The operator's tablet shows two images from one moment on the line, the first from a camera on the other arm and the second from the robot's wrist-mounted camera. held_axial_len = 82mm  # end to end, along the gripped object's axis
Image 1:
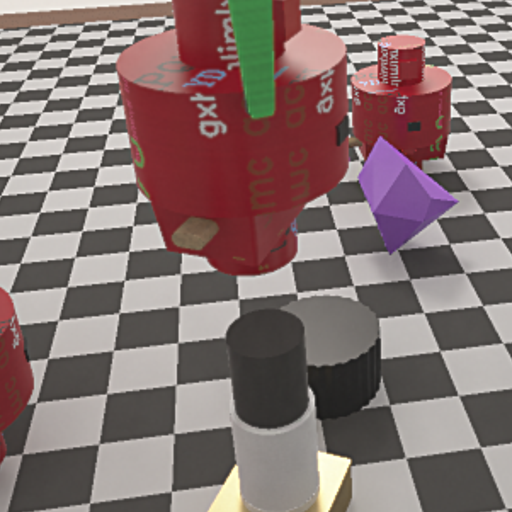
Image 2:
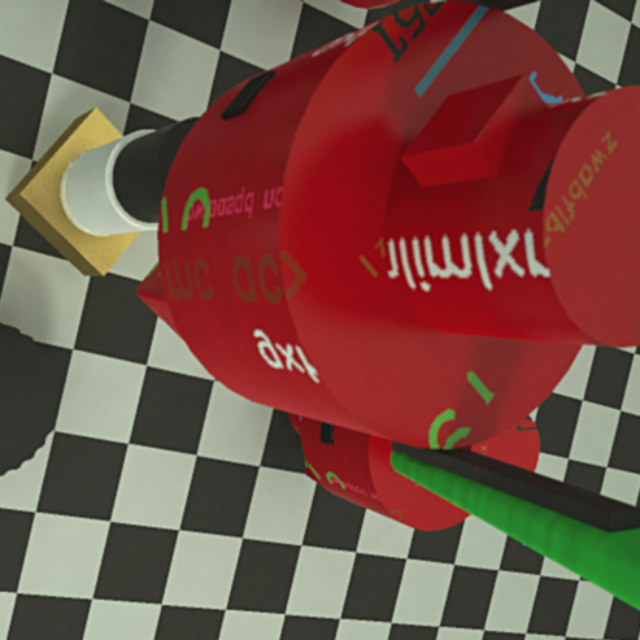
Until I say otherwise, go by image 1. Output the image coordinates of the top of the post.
[265, 332]

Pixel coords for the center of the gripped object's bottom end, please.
[252, 250]

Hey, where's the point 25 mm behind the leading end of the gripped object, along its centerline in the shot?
[244, 174]

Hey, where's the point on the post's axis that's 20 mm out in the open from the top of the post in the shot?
[259, 272]

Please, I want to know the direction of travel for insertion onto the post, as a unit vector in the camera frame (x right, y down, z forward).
[0.04, 0.88, 0.47]

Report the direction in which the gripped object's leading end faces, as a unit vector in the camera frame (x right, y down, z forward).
[0.03, 0.88, 0.48]

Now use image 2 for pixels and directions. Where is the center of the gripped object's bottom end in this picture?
[223, 249]

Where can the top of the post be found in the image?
[201, 167]

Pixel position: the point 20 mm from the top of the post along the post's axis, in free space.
[251, 154]

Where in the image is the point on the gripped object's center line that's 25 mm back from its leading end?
[298, 243]

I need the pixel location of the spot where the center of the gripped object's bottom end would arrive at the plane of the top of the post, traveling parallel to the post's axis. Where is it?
[187, 250]

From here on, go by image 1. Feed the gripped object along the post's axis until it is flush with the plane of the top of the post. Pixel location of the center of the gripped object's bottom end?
[256, 294]

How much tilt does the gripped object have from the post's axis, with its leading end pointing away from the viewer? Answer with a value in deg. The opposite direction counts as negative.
+1

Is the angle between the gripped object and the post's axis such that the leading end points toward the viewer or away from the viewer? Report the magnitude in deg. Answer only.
1 degree away

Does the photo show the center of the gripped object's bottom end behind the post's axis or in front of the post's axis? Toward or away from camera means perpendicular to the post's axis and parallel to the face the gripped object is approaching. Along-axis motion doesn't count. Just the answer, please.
behind

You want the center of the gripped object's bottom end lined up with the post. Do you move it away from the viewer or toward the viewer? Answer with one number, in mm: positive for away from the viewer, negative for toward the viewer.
-19
